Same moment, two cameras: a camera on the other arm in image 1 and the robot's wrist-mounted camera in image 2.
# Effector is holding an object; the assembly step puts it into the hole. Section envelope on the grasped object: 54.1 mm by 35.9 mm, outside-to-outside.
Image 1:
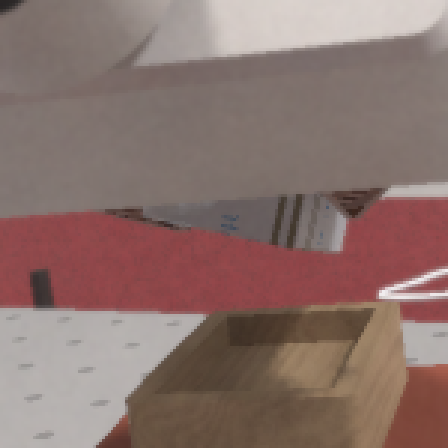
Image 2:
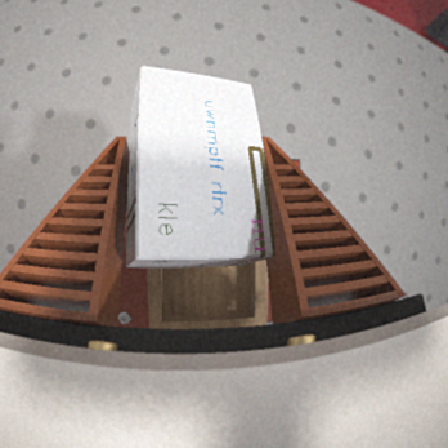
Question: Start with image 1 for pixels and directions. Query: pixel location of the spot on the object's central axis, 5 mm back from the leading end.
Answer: (252,216)
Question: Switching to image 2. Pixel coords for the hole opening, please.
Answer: (208,254)
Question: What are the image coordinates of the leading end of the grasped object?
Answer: (182,184)
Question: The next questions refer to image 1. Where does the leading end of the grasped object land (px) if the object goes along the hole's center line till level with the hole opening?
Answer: (258,316)
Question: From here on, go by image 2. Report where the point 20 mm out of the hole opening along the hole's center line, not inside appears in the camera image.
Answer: (214,261)
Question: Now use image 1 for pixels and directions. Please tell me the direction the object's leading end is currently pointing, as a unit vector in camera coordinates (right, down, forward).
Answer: [-0.20, 0.98, 0.01]
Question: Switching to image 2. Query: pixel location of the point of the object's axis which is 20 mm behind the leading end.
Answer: (202,157)
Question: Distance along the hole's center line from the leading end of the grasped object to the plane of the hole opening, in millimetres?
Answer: 20 mm
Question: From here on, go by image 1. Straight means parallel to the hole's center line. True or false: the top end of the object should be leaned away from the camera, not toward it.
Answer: False
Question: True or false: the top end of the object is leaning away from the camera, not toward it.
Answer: True
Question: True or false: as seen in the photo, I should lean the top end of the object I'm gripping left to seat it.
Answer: True
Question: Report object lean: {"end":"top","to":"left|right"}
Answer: {"end":"top","to":"right"}
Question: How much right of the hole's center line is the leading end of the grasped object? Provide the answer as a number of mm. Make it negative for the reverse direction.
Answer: -3
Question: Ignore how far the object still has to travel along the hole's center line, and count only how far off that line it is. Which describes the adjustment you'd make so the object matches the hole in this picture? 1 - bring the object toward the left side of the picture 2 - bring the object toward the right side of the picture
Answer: 2
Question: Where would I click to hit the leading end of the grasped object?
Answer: (248,236)
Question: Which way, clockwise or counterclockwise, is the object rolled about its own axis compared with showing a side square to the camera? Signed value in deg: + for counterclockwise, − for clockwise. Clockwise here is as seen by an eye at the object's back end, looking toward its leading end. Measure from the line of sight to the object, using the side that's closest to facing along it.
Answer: -15
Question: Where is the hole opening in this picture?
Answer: (273,347)
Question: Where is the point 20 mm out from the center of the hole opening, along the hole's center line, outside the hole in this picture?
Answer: (262,260)
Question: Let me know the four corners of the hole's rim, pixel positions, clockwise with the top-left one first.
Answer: (226,315), (376,307), (334,387), (153,394)
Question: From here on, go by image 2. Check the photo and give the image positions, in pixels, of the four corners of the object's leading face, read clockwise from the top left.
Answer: (132,110), (223,122), (237,264), (128,265)
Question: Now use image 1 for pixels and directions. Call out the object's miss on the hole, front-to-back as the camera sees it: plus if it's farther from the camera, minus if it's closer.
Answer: +27 mm
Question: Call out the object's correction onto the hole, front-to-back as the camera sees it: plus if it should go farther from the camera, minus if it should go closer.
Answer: -27 mm
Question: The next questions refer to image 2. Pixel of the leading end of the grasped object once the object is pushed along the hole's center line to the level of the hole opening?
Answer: (182,189)
